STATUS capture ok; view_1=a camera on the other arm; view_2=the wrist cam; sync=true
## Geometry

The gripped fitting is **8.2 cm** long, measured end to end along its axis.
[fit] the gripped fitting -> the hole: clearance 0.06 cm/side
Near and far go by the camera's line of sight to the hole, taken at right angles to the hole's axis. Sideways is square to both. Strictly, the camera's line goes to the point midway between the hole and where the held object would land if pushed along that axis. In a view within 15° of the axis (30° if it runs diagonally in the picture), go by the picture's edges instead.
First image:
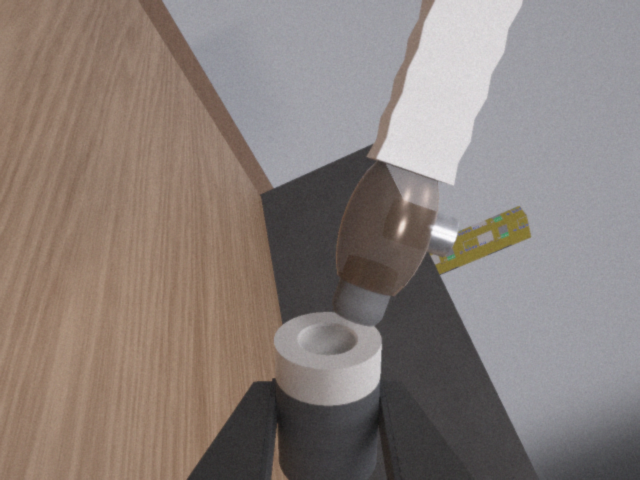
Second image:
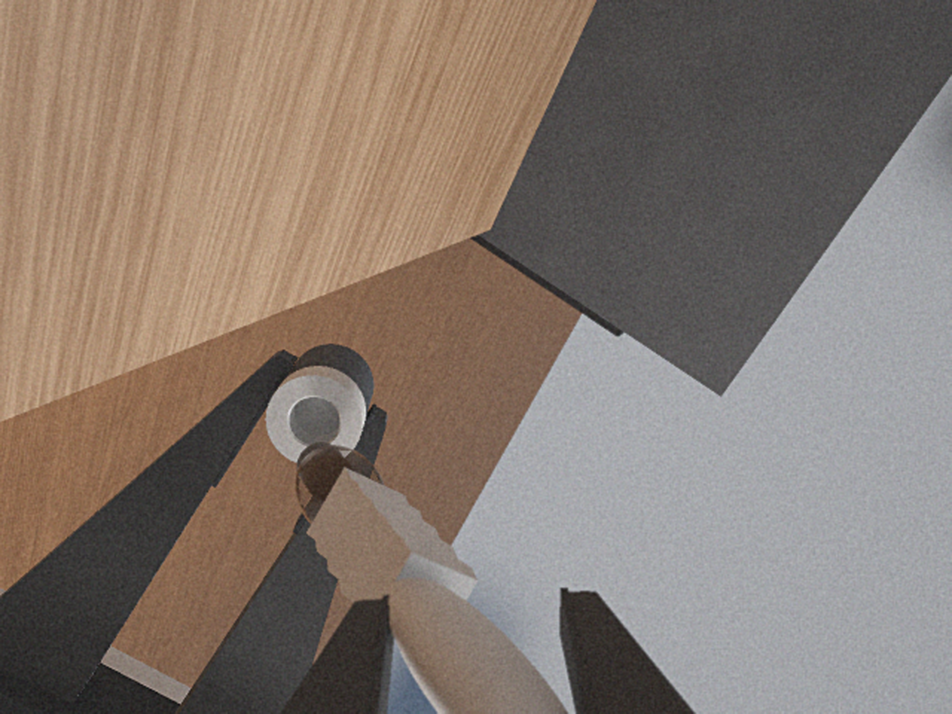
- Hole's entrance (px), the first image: (327, 338)
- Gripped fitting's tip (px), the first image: (354, 316)
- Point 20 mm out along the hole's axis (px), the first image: (327, 221)
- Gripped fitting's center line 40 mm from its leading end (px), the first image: (448, 56)
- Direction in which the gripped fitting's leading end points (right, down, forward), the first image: [-0.32, 0.94, 0.14]
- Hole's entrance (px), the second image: (314, 421)
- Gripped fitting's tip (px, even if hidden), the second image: (317, 461)
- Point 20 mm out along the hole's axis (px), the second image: (294, 463)
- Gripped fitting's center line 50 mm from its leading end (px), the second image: (421, 600)
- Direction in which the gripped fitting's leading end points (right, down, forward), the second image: [-0.42, -0.23, 0.88]
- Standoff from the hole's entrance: 6.0 mm
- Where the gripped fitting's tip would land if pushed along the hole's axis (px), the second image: (322, 449)
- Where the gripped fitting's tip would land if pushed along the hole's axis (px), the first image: (353, 350)

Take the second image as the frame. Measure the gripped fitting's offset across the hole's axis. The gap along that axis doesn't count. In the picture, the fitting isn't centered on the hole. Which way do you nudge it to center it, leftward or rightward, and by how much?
Leftward, 3.4 mm

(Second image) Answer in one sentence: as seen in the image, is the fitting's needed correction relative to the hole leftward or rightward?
Its needed correction is leftward.

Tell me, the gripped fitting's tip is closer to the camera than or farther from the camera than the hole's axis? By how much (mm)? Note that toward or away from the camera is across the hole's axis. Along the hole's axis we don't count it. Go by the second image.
Farther, 4.3 mm

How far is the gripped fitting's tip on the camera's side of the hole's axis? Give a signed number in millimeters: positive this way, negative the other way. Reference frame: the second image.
-4.3

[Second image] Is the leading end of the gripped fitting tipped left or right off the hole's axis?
Left

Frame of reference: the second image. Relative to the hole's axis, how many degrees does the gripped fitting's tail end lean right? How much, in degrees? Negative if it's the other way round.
20.9
